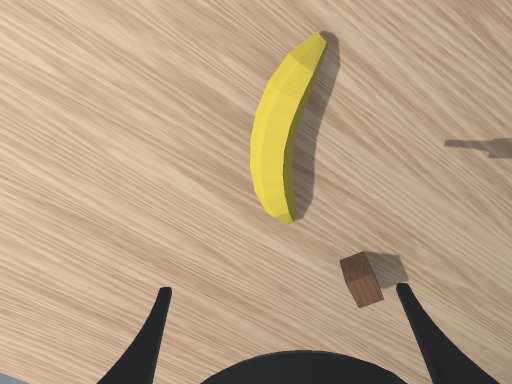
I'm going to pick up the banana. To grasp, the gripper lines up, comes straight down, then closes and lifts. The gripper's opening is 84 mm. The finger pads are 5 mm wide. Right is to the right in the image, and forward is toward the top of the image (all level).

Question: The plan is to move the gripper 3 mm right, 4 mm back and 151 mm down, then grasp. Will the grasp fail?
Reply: No
